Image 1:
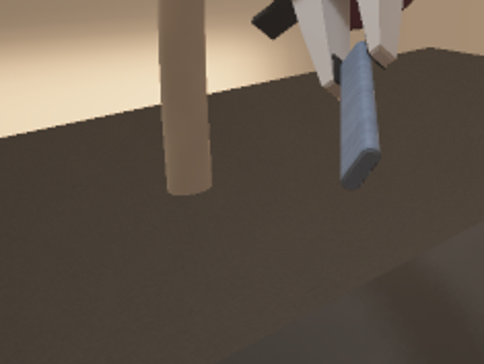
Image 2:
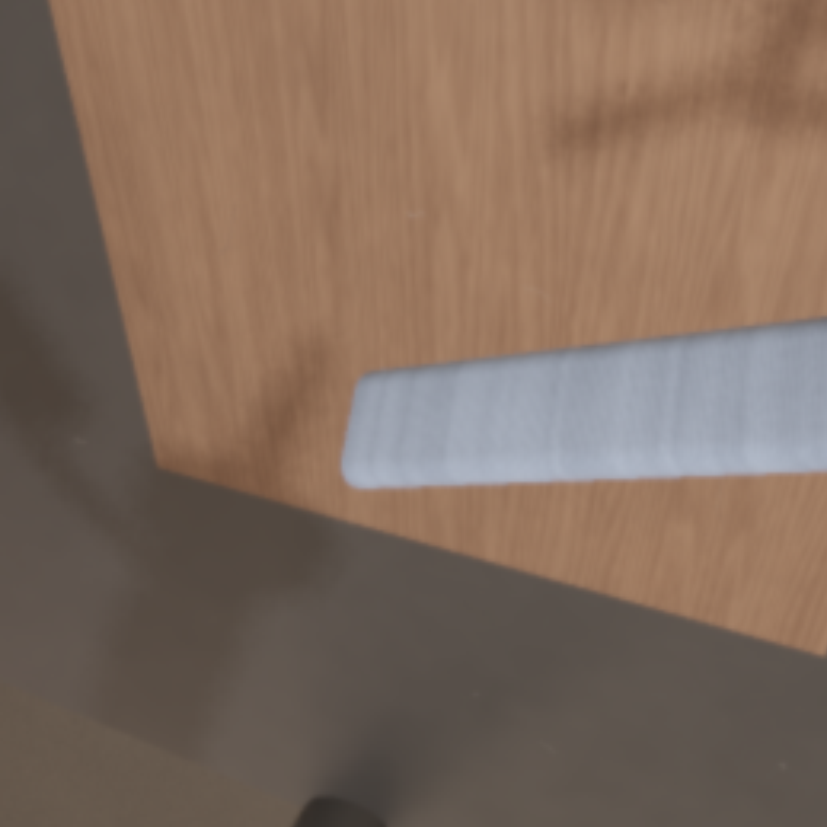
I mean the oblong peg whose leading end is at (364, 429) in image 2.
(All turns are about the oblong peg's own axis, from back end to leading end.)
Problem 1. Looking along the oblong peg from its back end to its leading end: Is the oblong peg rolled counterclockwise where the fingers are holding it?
no

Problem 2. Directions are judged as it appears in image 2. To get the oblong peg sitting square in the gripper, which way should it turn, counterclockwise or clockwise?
counterclockwise
